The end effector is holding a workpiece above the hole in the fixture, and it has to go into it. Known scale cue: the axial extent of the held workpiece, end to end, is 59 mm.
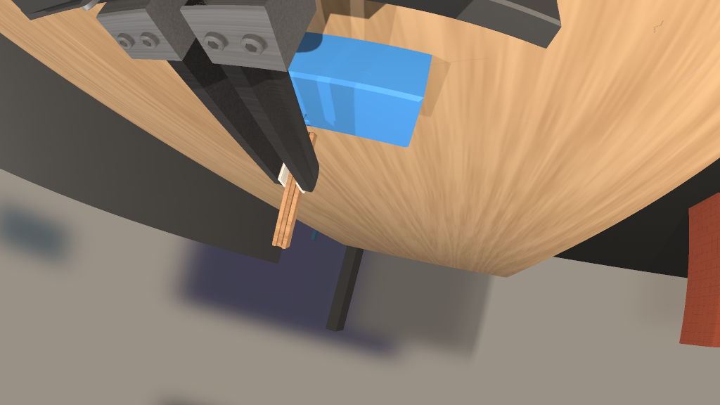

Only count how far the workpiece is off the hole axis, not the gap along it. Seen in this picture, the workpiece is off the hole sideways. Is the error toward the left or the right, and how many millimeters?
Toward the right, 7 mm
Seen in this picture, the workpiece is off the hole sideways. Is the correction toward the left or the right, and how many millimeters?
Toward the left, 7 mm
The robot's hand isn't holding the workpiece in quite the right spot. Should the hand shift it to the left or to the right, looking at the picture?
It should shift it to the left.
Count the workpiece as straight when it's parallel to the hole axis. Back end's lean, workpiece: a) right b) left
a
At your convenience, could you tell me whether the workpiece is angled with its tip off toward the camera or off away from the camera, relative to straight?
Toward
